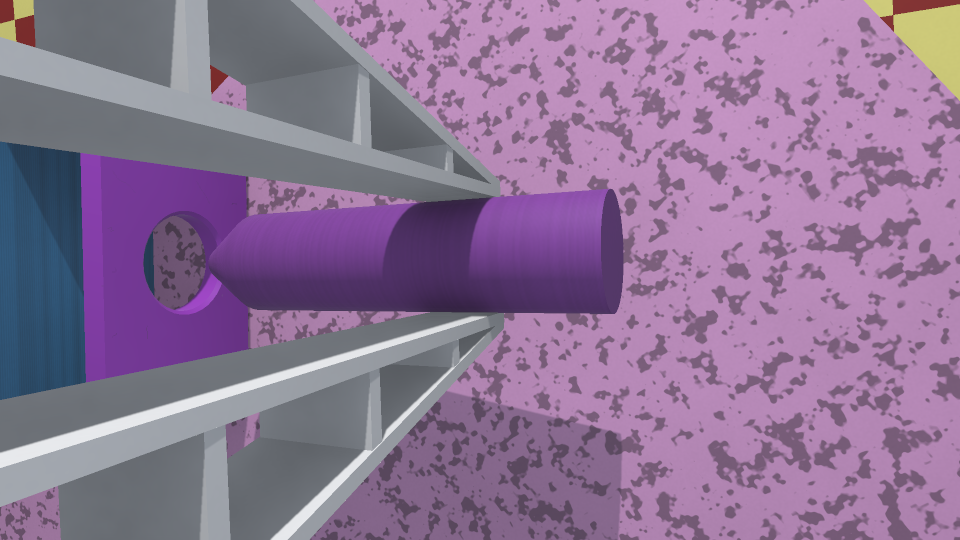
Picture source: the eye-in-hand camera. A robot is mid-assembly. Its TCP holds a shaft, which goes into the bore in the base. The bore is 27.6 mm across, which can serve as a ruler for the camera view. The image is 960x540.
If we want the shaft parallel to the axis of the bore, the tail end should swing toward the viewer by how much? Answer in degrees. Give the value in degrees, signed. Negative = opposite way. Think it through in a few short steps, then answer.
Leading end at [220, 263]
50 mm back along its center line: [373, 258]
If it were straight, that would be at [382, 265]
The difference has a component of 8.9 px toward the viewer
At about 1.91 px/mm, that's 8.9 / 1.91 = 4.7 mm
Its tail end leans asin(4.7 / 50) = 5° that way, so its leading end points away from the viewer
Final answer: -5
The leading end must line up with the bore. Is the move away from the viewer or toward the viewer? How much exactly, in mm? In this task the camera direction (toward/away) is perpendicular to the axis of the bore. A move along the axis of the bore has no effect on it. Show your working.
Leading end at [220, 263], bore at [187, 262]
Gap along the axis ≈ 12.9 mm
Pushed straight in, it lands at [182, 263]
Its miss has a component of 4.8 px toward the viewer
Scale that way ≈ 2.77 px/mm
Offset = 4.8 / 2.77 = 1.7 mm
Final answer: Away, 1.7 mm
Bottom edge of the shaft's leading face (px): [220, 277]
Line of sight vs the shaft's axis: 43°
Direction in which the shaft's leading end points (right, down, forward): [-0.92, 0.02, 0.39]
